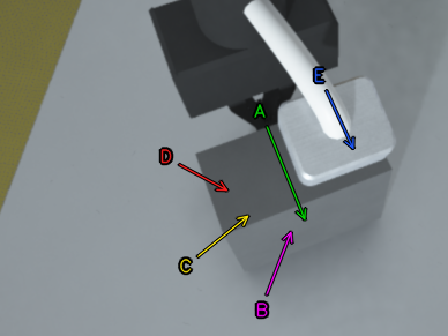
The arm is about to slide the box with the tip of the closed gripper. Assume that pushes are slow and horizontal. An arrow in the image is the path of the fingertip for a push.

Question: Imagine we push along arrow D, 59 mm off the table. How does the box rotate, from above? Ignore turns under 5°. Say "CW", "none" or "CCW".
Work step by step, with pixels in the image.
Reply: The push goes from (179, 164) to (226, 190).
In the image, it goes mostly right.
The center of mass is at (297, 188). Projected to the push's height, it's at (296, 182).
The push's line passes below the center of mass.
Pushing right, below the center of mass, turns it counterclockwise.
Answer: CCW
